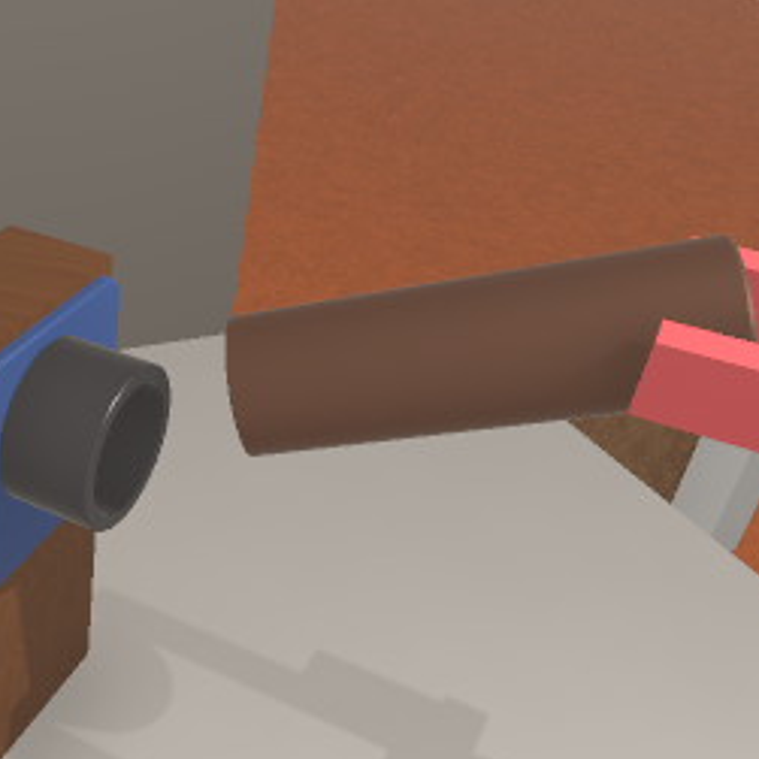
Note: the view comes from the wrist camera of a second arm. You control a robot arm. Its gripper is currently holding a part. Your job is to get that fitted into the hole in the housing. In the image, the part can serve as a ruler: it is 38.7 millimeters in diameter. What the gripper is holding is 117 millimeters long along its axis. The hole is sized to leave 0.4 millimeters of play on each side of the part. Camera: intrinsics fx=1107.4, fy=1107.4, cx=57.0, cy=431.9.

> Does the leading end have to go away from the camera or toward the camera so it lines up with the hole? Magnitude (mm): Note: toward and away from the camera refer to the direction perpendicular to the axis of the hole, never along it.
Hard to tell from this view: somewhere between 13 mm toward and 3 mm toward. A closer look or another angle would help.
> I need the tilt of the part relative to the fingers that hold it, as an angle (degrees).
26.2
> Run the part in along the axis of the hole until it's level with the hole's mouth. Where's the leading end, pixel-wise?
[169, 361]
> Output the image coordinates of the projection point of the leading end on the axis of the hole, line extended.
[204, 477]
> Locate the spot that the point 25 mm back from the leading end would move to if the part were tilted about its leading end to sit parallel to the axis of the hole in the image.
[331, 415]
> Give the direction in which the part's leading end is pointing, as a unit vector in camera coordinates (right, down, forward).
[-0.92, 0.12, 0.37]
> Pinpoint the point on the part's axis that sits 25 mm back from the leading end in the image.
[337, 372]
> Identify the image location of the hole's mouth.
[130, 449]
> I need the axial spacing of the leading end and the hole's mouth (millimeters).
23
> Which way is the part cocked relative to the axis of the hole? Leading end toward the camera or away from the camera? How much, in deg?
1.7° toward
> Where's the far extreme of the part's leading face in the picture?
[259, 395]
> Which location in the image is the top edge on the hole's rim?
[154, 382]
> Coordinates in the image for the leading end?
[243, 386]
